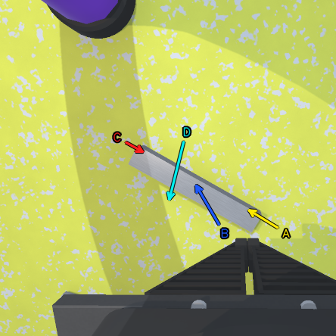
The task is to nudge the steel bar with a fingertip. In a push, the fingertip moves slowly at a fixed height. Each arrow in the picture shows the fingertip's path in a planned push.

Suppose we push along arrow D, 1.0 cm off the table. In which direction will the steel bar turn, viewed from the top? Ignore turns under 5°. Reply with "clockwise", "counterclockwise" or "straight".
counterclockwise
